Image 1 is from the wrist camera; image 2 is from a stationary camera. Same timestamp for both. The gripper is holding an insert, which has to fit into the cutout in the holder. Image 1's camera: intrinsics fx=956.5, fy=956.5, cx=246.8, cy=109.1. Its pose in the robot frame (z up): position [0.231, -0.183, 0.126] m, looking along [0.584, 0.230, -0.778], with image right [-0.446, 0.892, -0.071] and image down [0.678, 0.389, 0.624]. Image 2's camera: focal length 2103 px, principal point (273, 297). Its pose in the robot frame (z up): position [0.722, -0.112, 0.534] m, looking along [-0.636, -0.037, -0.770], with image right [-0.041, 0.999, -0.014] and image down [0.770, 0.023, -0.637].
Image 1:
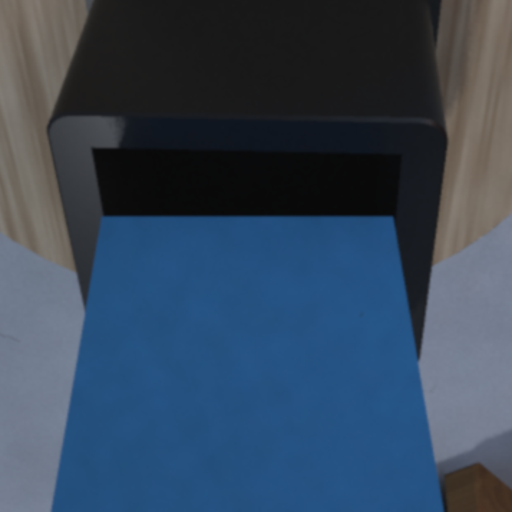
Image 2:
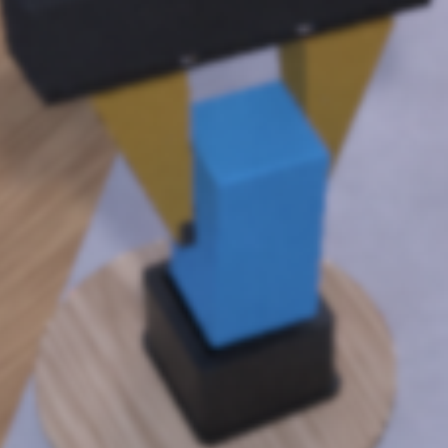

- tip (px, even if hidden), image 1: (247, 305)
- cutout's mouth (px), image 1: (249, 257)
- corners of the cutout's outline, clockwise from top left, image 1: (90, 147), (402, 154), (384, 351), (125, 341)
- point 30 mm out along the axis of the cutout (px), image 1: (229, 474)
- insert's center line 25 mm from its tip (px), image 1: (247, 488)
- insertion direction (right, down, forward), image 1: [0.07, -0.62, 0.78]
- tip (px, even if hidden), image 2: (242, 294)
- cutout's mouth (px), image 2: (237, 294)
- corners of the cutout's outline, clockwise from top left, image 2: (159, 274), (264, 234), (317, 314), (208, 357)
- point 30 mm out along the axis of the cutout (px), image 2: (234, 228)
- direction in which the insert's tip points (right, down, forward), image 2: [-0.04, 0.67, 0.74]
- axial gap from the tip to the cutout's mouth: 4 mm
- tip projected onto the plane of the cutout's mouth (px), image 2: (243, 303)
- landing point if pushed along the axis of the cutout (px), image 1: (249, 279)

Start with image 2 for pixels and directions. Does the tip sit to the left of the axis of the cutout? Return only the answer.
no

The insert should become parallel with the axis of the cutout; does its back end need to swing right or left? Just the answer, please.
left

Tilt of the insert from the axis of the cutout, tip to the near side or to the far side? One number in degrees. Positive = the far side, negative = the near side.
-2.5

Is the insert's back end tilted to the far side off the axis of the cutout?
yes

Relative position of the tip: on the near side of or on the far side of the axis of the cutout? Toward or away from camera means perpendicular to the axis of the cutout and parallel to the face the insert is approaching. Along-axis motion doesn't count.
near side

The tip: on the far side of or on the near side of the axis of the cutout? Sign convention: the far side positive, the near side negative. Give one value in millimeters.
-4

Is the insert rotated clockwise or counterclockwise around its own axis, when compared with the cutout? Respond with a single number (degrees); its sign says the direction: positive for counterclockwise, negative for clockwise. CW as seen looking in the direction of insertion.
-1.8

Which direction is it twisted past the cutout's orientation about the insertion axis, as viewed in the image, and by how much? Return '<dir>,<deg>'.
clockwise,1.8
